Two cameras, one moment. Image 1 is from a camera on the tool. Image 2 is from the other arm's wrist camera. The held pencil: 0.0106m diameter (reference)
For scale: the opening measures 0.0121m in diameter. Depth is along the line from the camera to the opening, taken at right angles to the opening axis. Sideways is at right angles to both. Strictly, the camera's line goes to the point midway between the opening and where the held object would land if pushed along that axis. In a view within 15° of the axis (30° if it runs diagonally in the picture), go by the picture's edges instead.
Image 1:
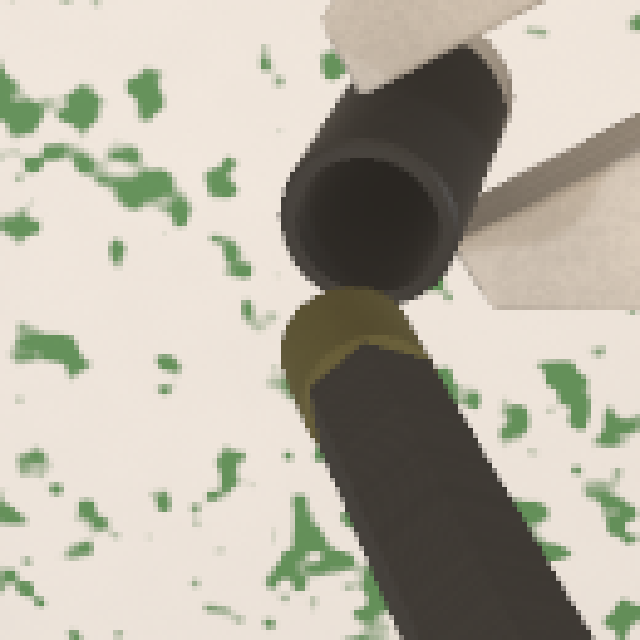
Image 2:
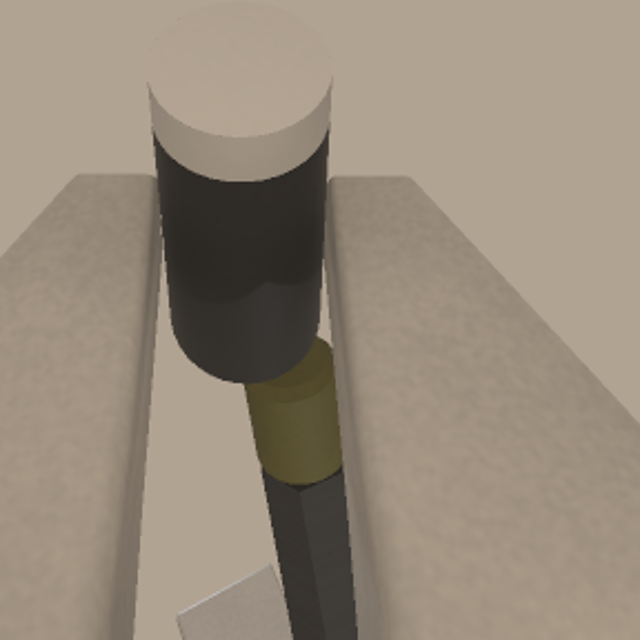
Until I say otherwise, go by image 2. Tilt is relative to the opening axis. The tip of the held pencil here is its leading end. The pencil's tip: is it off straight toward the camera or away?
Away, by 21°.

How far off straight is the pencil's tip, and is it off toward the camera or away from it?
21°, away from the camera

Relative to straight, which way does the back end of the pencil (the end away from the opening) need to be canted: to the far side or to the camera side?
Far side

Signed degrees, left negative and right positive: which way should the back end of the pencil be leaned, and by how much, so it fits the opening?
-9°

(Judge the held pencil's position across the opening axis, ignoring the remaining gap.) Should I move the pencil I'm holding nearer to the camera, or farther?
I should move it nearer.

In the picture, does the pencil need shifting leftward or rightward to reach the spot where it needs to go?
It needs shifting leftward.

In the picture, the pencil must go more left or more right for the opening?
More left
